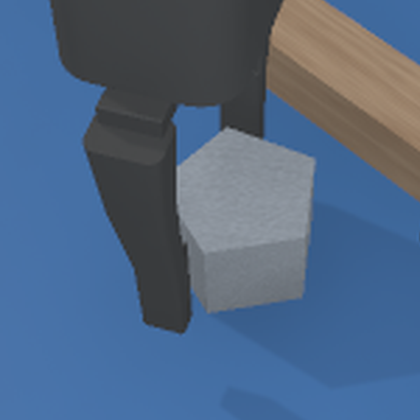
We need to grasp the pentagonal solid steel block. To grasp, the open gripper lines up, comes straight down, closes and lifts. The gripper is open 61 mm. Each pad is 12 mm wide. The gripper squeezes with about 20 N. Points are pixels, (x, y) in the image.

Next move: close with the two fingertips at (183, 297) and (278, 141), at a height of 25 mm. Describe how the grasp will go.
It's held firmly, and lifts cleanly.
